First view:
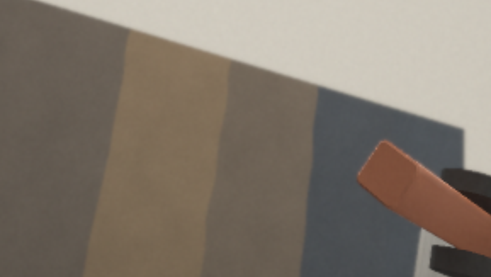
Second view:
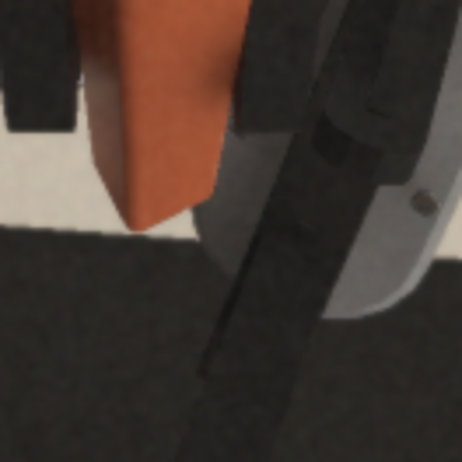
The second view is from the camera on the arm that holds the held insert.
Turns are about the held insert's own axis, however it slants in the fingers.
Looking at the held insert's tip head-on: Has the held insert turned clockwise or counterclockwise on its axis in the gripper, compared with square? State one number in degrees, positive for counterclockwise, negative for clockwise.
-27

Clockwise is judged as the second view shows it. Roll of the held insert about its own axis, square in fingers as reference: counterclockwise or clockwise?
Counterclockwise

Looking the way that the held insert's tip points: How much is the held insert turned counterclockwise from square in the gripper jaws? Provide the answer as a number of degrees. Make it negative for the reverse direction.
27
